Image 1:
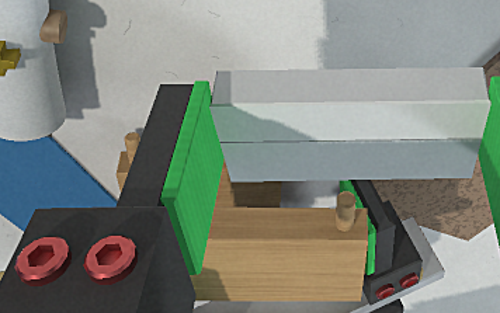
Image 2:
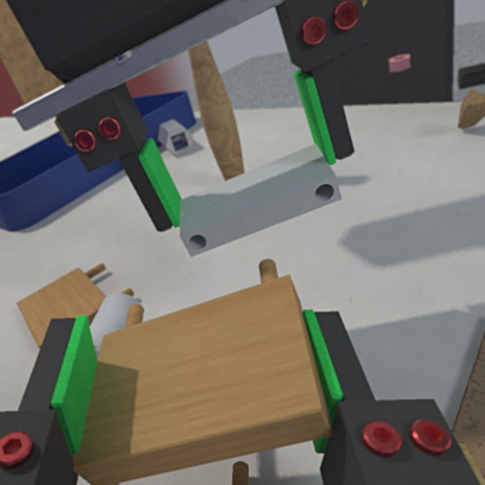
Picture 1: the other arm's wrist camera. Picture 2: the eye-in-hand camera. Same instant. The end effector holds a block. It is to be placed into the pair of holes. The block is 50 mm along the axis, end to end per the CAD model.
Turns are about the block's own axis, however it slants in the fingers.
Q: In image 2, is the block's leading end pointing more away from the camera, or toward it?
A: Away
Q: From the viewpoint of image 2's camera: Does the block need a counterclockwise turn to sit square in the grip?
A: No
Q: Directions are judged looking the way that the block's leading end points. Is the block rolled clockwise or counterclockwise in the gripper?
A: Counterclockwise
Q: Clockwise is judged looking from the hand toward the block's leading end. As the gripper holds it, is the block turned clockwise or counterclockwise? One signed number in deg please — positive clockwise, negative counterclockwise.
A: -23
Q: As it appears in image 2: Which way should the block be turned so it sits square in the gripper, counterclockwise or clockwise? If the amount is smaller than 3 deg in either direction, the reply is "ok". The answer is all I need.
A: Clockwise
